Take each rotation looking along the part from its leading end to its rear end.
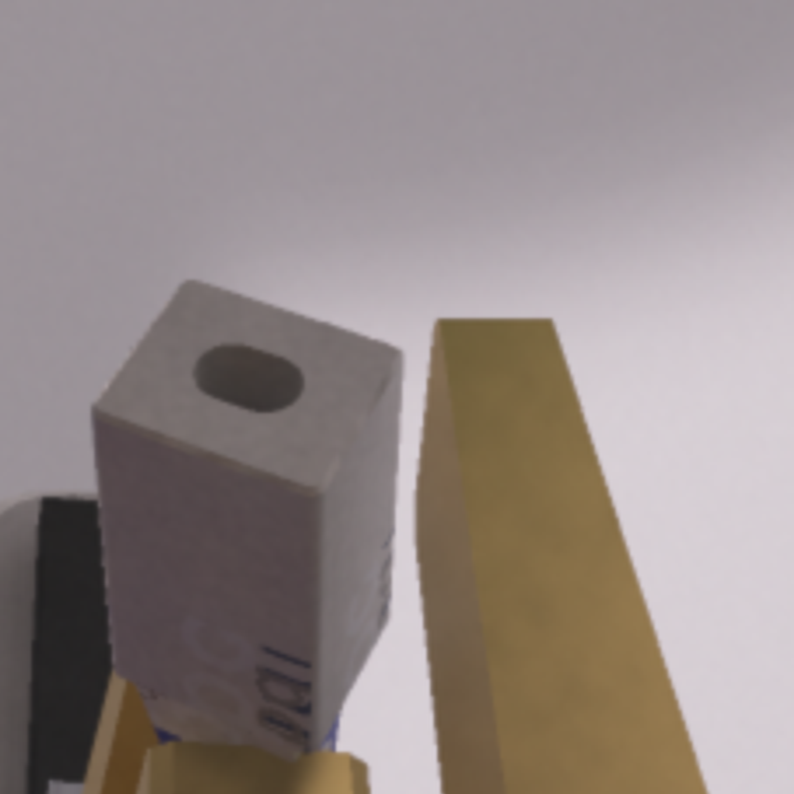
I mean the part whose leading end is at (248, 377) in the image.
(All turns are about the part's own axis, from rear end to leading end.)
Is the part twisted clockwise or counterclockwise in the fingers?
Clockwise
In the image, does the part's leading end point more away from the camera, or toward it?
Toward
